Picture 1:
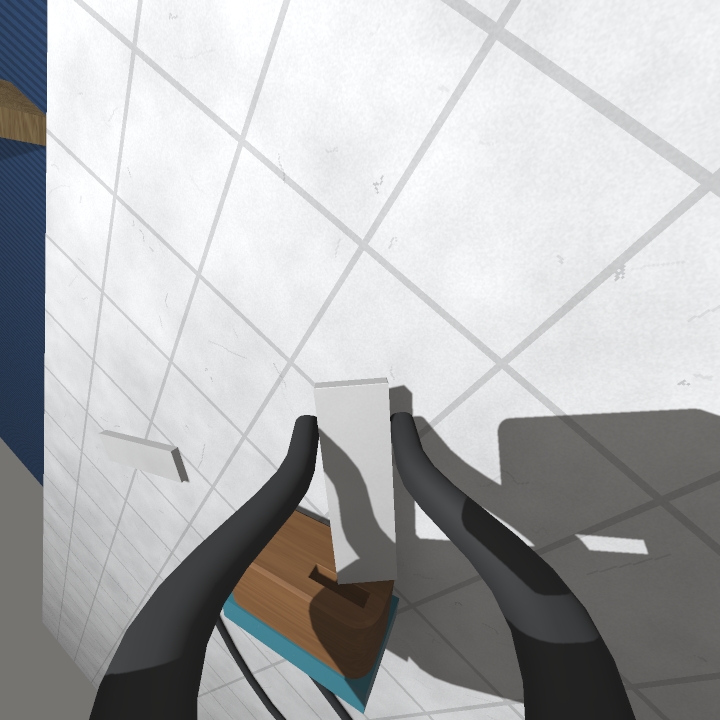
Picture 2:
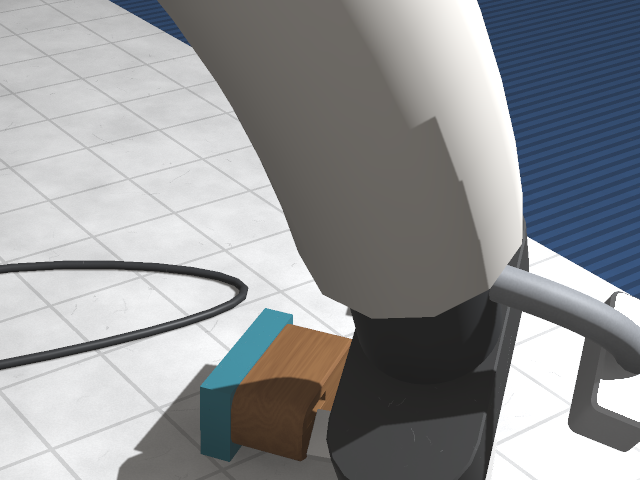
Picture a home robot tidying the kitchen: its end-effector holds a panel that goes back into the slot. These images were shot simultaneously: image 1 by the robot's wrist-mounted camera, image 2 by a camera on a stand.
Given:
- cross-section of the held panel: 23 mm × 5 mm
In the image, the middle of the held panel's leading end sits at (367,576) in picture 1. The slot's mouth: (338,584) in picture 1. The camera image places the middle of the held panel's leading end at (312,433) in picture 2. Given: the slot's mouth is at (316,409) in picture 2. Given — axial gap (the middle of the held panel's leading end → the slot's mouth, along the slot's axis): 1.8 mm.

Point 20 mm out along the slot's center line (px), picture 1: (340,548)
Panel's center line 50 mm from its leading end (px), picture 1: (358,469)
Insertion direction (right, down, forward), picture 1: [-0.06, 0.92, 0.39]
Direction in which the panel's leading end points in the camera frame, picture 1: [0.07, 0.95, 0.32]
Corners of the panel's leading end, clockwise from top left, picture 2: (317,408), (318,413), (307,458), (306,454)
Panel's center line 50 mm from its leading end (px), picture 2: (421,452)
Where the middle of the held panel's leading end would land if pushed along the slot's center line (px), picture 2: (308,432)
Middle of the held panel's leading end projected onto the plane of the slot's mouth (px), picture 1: (367,579)
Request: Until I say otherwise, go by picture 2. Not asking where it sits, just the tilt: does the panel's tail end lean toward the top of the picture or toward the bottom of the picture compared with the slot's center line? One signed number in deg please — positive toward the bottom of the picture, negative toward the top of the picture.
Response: -5
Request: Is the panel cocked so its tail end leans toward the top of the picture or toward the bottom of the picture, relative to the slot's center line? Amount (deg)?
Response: Up, 5 degrees
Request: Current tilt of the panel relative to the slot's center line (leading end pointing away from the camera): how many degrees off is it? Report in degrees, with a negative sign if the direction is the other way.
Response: -7
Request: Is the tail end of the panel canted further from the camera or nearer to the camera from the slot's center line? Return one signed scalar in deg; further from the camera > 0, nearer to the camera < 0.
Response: 7
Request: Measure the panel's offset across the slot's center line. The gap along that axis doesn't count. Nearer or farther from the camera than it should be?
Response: nearer
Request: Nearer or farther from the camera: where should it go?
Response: farther
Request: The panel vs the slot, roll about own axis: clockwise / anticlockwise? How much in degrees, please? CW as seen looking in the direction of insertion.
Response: Anticlockwise, 27 degrees
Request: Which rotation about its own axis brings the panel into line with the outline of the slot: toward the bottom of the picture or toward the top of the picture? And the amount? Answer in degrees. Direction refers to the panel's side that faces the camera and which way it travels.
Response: Up, 27 degrees
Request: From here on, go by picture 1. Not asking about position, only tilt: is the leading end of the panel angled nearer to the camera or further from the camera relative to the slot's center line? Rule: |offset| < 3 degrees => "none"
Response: Nearer
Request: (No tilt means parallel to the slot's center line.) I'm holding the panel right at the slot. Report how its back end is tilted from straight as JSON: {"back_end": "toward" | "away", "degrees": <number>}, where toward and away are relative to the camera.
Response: {"back_end": "away", "degrees": 4}
